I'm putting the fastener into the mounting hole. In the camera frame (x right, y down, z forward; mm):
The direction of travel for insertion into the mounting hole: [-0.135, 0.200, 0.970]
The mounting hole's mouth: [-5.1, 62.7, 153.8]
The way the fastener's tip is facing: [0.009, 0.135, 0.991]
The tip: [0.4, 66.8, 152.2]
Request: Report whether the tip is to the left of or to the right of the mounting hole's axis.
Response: Right

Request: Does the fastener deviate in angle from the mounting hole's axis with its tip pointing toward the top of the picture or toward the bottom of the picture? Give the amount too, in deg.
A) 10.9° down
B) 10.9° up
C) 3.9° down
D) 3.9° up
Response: D

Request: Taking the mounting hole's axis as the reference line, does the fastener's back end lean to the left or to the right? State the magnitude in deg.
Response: Left, 8.3°

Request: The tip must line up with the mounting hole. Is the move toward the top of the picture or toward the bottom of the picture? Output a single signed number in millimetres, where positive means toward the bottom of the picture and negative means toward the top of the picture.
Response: -4.3
